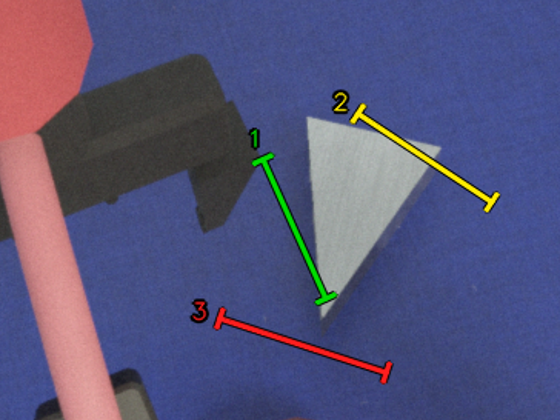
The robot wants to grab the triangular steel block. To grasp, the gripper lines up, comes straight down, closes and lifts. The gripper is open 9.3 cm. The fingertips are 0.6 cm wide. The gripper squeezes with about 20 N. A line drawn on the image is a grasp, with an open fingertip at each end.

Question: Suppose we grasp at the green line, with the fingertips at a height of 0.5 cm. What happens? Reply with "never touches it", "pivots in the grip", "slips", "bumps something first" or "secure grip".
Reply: bumps something first
